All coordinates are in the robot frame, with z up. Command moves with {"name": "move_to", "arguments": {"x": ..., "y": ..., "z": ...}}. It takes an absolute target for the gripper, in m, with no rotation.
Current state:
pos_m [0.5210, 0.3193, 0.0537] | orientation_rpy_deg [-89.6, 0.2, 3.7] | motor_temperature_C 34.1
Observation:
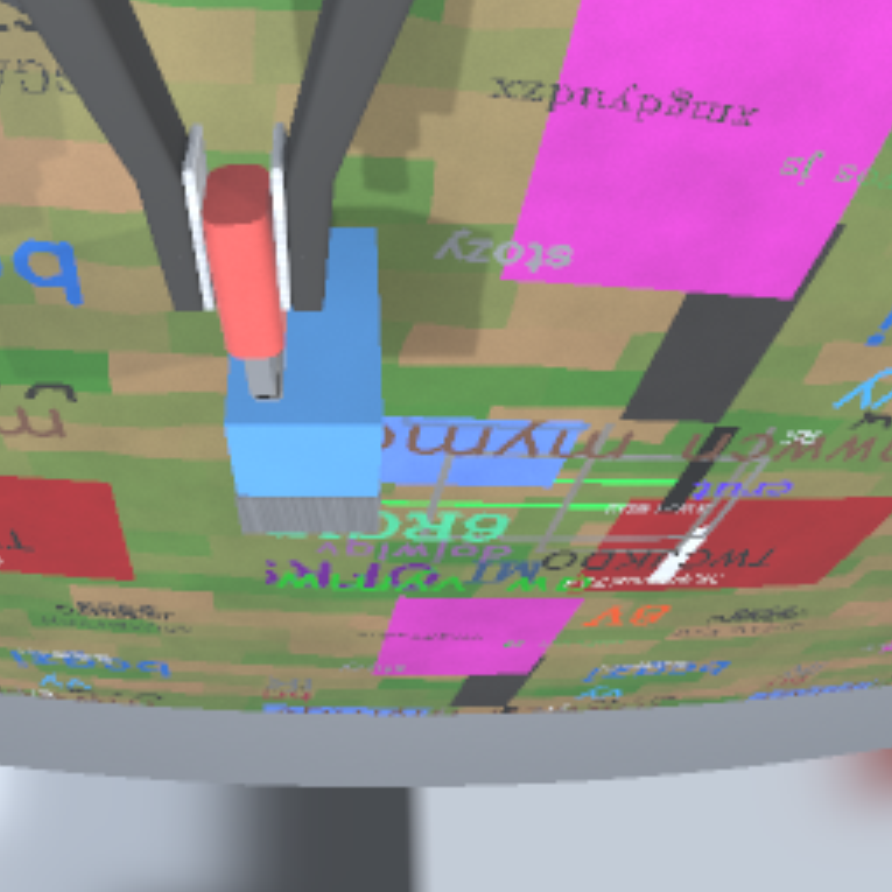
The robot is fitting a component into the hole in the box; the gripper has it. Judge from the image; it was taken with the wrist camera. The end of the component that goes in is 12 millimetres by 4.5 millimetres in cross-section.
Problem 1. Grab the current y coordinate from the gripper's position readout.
0.3193

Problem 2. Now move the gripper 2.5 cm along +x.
{"name": "move_to", "arguments": {"x": 0.5460, "y": 0.3193, "z": 0.0537}}
